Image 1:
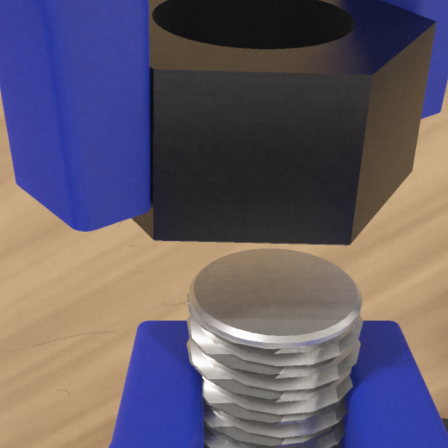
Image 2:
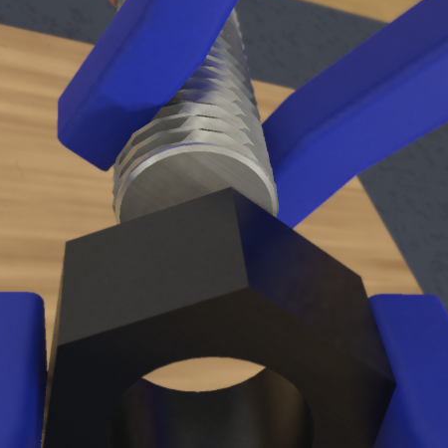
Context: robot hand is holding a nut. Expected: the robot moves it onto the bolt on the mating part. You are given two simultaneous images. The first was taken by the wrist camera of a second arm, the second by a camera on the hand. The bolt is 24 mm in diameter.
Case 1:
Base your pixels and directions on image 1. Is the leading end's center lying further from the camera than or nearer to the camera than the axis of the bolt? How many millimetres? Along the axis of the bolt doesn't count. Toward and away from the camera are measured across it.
5.5 mm further
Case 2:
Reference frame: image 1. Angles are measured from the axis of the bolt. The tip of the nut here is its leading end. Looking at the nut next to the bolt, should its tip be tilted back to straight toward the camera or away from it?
Its tip should be tilted back toward the camera.
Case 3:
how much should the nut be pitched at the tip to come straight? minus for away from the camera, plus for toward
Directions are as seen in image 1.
+2°
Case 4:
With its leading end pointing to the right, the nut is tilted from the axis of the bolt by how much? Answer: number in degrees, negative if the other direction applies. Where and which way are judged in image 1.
-2
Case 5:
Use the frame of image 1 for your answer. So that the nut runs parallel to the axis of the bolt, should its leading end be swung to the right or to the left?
Right
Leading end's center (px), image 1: (243, 168)
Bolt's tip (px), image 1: (275, 288)
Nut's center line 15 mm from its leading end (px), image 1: (250, 59)
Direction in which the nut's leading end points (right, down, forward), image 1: [-0.03, 0.87, 0.49]
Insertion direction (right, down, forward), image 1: [0.00, 0.89, 0.46]
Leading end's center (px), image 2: (198, 324)
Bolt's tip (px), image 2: (195, 215)
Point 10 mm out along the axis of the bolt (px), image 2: (200, 259)
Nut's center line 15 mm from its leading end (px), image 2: (206, 403)
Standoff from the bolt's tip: 14.8 mm
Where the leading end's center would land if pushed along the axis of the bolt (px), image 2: (191, 256)
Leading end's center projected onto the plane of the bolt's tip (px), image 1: (241, 266)
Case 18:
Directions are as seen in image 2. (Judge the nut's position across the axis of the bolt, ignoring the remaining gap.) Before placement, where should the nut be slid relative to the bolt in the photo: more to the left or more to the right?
It should be slid more to the right.
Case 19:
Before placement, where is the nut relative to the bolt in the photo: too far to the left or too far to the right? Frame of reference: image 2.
It's too far to the left.
